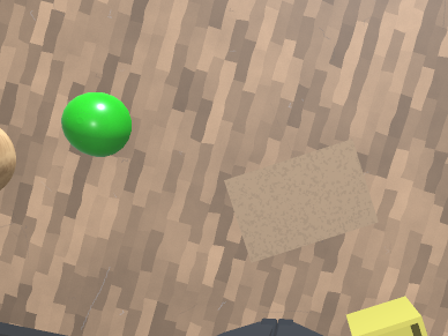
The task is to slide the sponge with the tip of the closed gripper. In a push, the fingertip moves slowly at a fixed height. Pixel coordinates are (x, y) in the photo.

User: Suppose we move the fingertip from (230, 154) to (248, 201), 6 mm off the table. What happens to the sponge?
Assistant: It slides, and turns counterclockwise by about 25° (seen from above).
